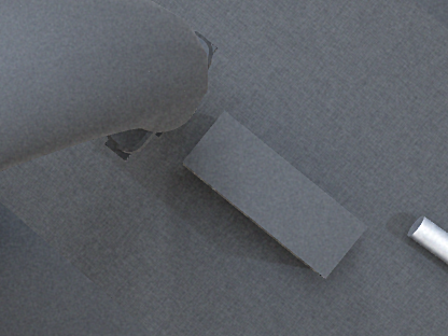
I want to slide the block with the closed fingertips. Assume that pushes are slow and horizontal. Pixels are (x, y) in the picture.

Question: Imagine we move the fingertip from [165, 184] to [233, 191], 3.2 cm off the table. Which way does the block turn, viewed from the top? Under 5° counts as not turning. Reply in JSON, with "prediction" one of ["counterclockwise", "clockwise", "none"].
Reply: {"prediction": "clockwise"}
